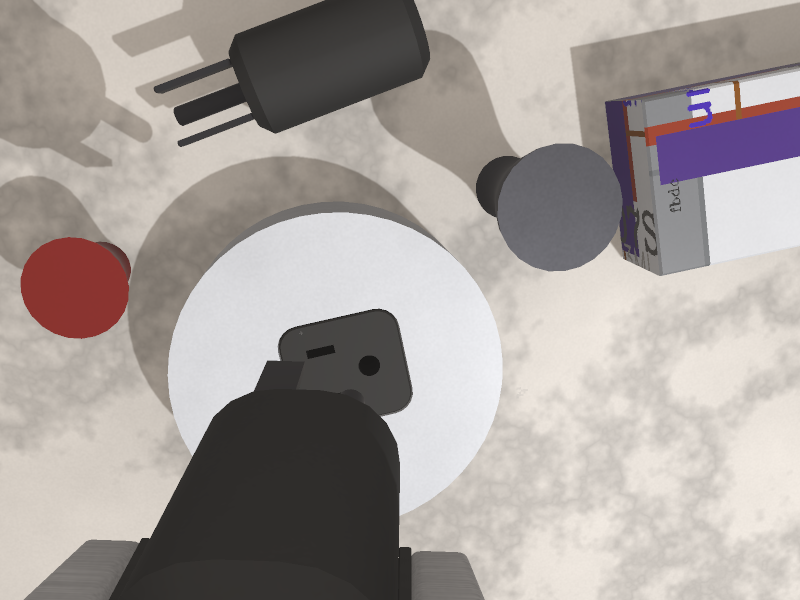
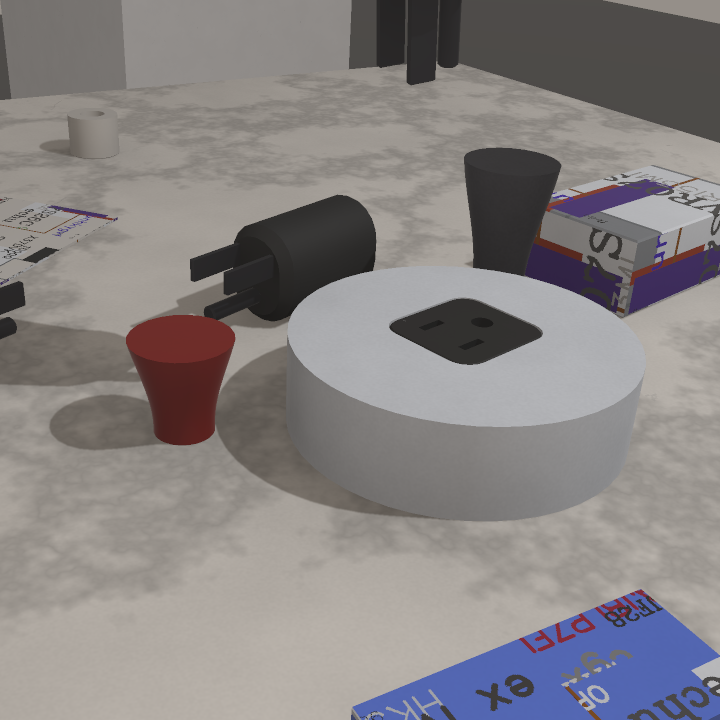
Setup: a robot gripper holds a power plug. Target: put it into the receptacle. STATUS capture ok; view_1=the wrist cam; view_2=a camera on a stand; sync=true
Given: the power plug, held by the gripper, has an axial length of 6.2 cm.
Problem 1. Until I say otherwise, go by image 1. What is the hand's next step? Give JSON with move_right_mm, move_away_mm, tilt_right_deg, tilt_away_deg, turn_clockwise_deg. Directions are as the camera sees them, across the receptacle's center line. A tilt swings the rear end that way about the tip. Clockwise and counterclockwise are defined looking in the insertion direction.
{"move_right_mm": 6.4, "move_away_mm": 15.3, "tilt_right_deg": 7, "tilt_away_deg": -4, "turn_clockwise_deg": -13}
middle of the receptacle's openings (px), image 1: (346, 370)
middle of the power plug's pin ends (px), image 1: (316, 399)
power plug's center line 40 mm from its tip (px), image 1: (280, 544)
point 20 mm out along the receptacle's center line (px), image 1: (349, 399)
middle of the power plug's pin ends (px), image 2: (425, 69)
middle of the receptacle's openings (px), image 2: (465, 328)
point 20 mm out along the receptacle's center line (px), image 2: (474, 250)
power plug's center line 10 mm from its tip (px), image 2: (426, 23)
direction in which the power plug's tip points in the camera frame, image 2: [0.01, 0.82, 0.58]
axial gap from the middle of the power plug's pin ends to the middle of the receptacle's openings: 58 mm
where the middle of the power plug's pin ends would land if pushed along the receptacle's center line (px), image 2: (406, 310)
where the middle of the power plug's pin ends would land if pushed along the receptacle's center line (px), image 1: (316, 313)
